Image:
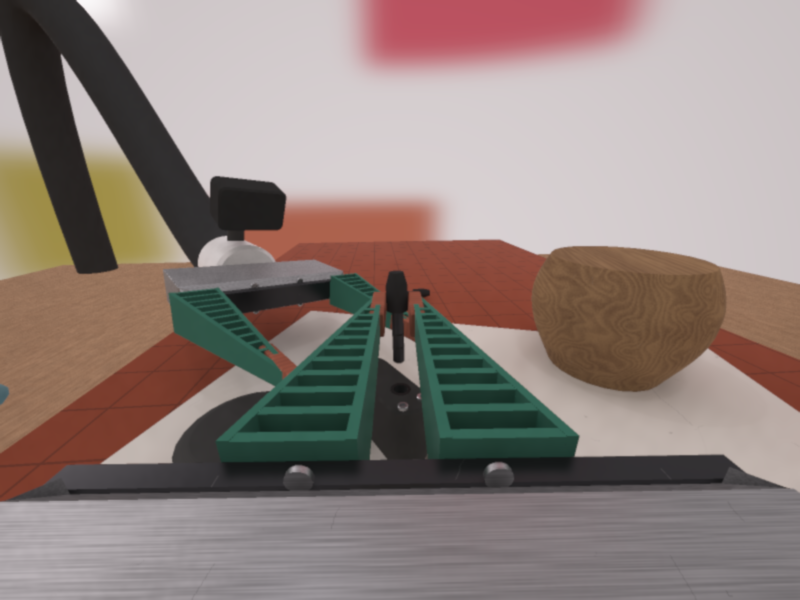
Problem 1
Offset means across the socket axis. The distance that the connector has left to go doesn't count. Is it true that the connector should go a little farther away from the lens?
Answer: No
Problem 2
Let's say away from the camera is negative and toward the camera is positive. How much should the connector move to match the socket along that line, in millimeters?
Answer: +19 mm
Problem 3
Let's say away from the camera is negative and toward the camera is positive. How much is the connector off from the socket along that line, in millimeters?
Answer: -19 mm
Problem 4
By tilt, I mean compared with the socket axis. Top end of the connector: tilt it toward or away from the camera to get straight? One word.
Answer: toward
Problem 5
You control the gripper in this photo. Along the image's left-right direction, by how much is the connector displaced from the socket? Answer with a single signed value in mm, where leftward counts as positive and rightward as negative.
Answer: +1 mm
